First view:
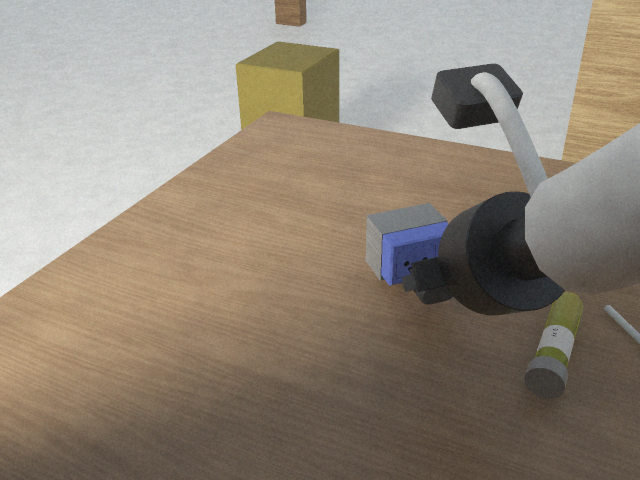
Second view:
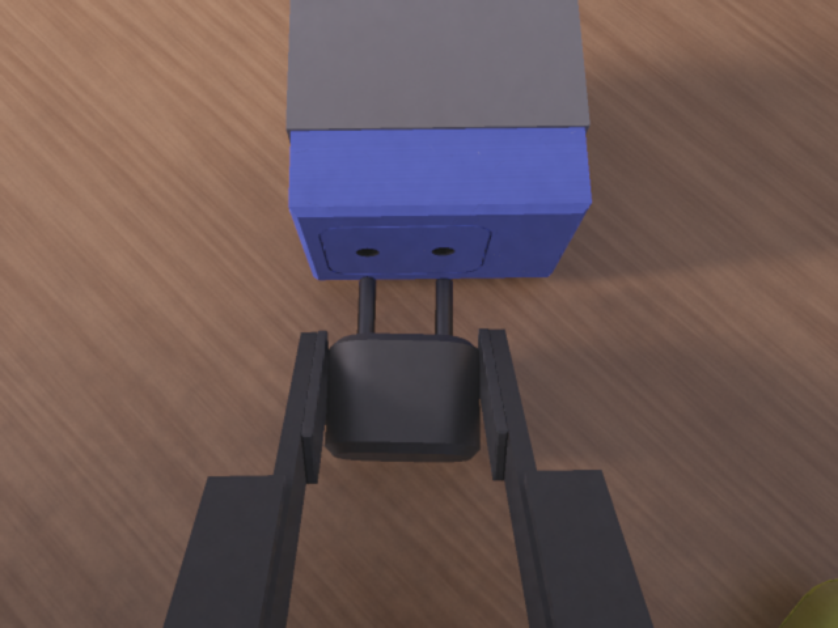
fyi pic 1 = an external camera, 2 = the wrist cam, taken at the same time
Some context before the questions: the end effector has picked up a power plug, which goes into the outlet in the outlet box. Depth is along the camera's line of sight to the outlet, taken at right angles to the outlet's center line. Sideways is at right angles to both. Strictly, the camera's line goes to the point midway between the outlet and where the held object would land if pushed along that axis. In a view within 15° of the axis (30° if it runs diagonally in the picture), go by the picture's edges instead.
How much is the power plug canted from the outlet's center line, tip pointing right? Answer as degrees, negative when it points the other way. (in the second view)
2
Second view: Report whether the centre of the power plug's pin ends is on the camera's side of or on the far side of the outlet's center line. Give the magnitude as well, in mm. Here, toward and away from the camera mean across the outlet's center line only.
far side, 1.0 mm
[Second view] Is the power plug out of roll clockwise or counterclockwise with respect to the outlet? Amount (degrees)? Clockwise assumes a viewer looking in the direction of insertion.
0°
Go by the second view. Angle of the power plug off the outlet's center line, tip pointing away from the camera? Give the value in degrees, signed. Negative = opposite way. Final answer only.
0
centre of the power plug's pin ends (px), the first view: (419, 266)
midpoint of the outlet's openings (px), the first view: (415, 261)
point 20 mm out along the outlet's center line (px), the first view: (425, 273)
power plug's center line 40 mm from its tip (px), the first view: (438, 290)
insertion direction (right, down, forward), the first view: [-0.33, -0.50, 0.80]
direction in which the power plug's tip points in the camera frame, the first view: [-0.30, -0.51, 0.81]
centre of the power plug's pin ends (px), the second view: (406, 279)
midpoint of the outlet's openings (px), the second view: (405, 252)
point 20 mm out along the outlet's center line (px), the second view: (406, 328)
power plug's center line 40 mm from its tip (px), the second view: (402, 440)
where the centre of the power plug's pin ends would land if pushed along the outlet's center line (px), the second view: (405, 253)
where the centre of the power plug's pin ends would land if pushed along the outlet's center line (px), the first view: (415, 262)
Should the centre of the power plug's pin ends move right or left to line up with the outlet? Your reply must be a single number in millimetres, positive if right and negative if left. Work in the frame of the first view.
0.5
